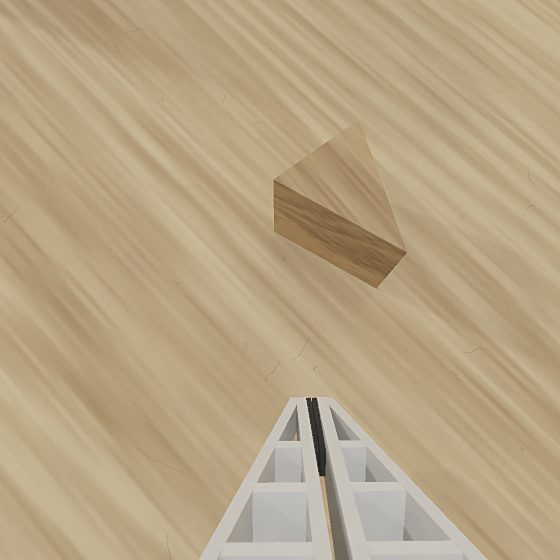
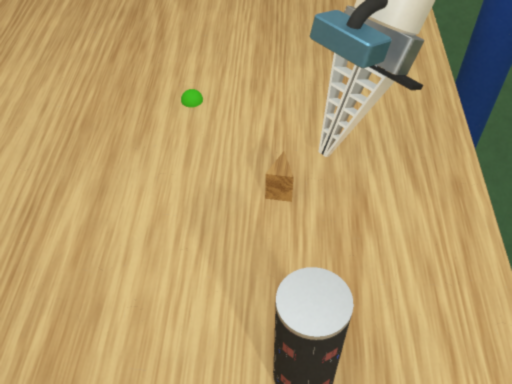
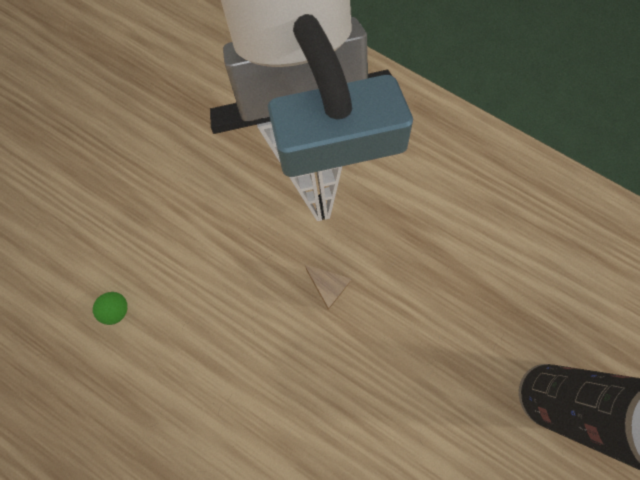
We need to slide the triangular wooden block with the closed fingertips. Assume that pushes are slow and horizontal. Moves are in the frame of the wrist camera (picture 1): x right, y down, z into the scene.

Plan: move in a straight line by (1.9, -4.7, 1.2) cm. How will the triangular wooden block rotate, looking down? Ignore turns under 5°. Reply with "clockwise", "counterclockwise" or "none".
counterclockwise

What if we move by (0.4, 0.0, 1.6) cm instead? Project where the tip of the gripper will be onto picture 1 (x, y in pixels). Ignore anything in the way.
(322, 395)
